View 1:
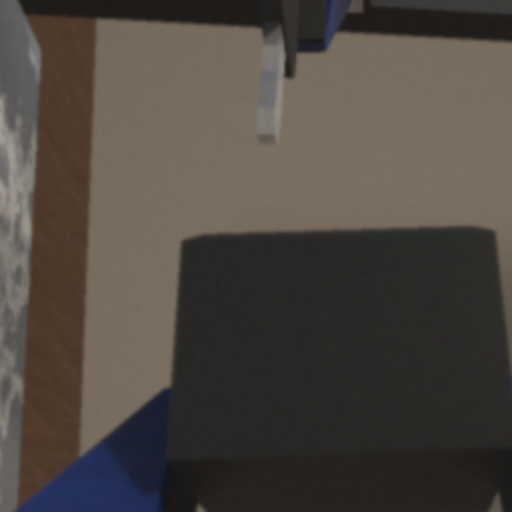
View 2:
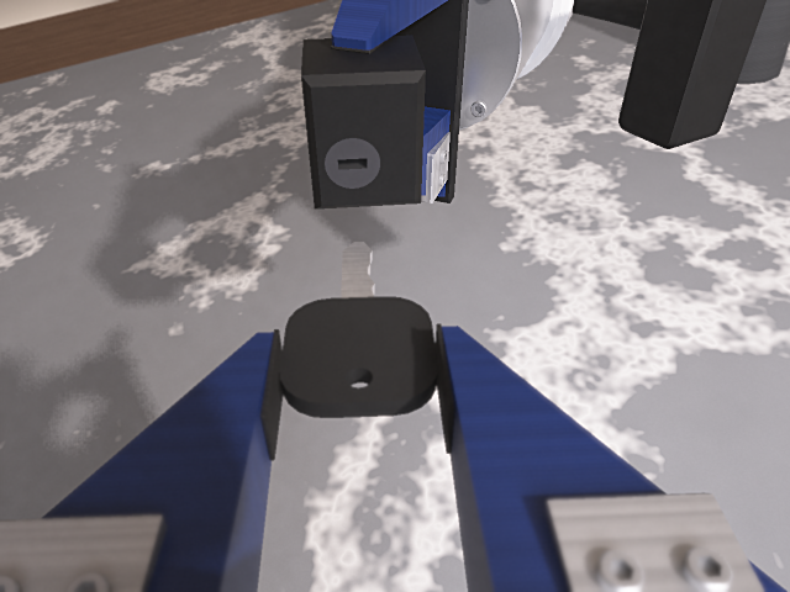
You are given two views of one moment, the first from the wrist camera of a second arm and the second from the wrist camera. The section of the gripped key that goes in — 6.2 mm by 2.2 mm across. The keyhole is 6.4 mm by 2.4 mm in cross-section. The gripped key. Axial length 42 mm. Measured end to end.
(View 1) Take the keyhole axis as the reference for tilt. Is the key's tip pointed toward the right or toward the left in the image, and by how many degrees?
Toward the left, 2°

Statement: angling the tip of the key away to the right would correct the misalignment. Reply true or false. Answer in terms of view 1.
true

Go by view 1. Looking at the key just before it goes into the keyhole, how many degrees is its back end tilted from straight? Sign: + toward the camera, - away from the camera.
-2°

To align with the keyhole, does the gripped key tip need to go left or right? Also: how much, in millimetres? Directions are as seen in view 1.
Right, 5.9 mm

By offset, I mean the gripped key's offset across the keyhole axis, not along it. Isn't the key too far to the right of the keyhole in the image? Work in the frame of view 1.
No
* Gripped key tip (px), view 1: (267, 139)
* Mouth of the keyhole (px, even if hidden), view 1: (314, 294)
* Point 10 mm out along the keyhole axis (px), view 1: (314, 222)
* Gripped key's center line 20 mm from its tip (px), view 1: (275, 28)
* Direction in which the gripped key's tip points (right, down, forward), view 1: [0.01, 0.88, -0.47]
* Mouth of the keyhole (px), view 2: (352, 164)
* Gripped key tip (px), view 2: (358, 246)
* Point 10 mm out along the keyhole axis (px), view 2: (354, 186)
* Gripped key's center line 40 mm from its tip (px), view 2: (359, 399)
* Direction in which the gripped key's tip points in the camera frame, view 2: [-0.04, -0.62, 0.78]
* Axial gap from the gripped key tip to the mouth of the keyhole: 22.9 mm
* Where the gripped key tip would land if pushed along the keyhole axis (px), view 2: (353, 187)
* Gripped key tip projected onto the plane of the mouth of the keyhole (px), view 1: (263, 296)
